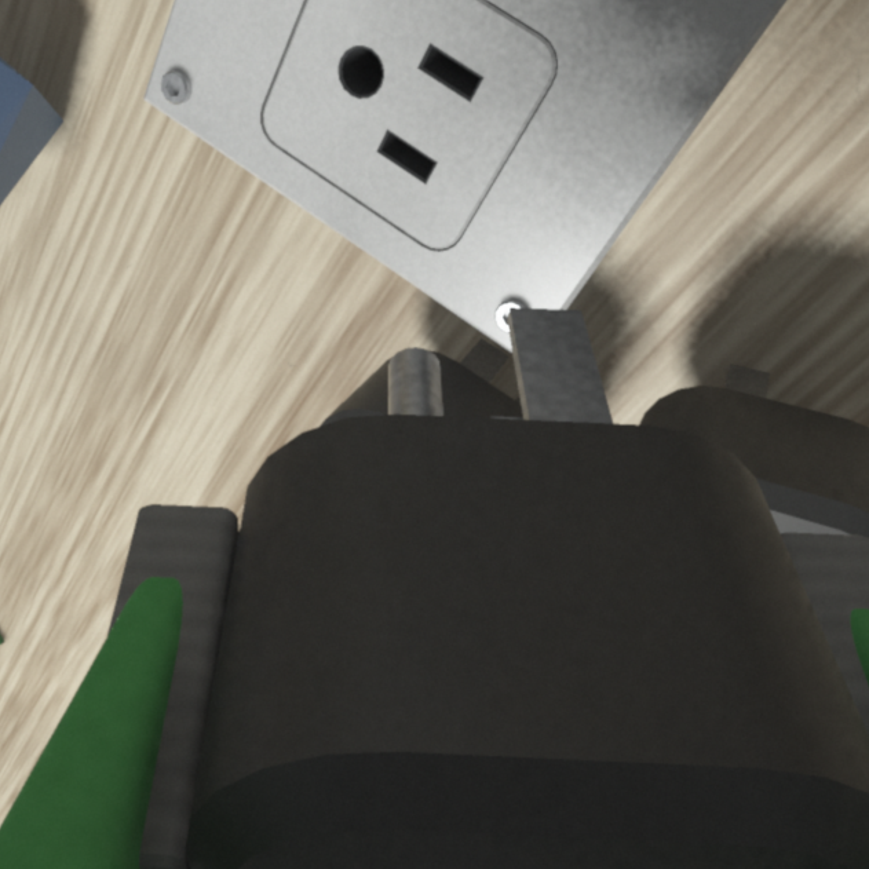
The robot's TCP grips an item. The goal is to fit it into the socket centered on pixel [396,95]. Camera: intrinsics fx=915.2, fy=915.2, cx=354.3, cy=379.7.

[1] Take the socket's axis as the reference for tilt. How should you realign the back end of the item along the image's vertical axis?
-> Tilt it up
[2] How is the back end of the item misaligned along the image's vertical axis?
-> Tilted down
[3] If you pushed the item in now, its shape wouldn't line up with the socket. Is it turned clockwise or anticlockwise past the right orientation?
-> It's turned anticlockwise past it.
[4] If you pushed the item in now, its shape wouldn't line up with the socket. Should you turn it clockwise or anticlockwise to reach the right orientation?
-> Turn it clockwise.
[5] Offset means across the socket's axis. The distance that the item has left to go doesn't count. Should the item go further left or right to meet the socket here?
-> left
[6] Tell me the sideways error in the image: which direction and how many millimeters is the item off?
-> Right, 26 mm
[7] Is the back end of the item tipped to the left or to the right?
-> right
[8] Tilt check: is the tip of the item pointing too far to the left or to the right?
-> left
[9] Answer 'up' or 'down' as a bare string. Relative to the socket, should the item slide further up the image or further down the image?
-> up
